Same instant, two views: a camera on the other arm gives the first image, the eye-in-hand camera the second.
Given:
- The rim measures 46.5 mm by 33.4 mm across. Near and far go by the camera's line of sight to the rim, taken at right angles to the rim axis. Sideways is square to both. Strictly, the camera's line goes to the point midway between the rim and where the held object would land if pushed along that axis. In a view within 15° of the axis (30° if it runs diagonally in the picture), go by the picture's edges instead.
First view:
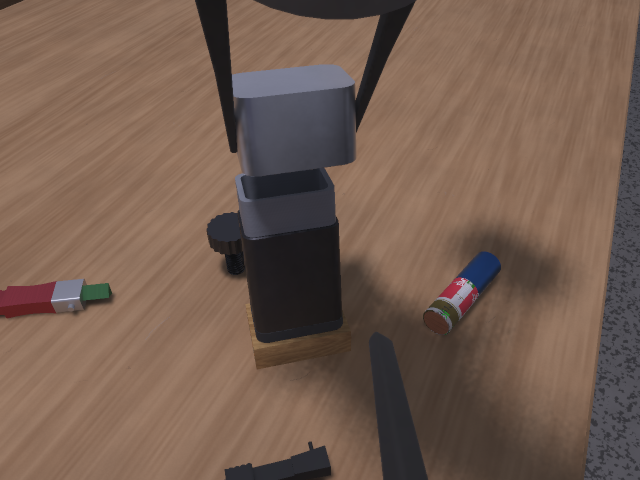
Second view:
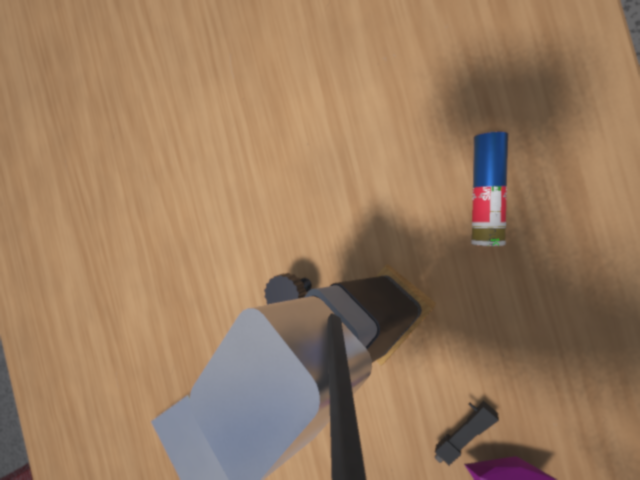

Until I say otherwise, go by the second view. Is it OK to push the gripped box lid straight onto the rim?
Not yet. Shift the gripped box lid 8.9 mm toward the top of the picture and 9.2 mm away from the viewer. Then slide it straight on.
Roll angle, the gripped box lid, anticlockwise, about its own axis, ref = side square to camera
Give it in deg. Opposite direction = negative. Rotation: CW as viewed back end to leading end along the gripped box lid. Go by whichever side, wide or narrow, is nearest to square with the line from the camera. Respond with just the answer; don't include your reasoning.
20
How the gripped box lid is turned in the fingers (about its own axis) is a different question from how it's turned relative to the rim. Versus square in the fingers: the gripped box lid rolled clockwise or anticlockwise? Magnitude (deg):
0 degrees
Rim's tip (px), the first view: [283, 181]
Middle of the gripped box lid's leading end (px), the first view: [295, 154]
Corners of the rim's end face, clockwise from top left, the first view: [234, 174], [321, 162], [336, 189], [240, 203]
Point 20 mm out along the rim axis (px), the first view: [280, 144]
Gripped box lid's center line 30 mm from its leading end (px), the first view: [289, 90]
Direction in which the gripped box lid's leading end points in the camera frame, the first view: [0.04, 0.85, 0.53]
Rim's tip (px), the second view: [310, 344]
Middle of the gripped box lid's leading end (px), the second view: [308, 368]
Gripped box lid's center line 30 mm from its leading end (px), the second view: [255, 394]
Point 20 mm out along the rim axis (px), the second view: [283, 355]
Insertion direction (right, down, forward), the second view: [0.55, 0.03, 0.83]
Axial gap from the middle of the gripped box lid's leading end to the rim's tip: 18.9 mm
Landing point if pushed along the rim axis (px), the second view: [332, 356]
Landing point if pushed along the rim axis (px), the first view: [297, 190]
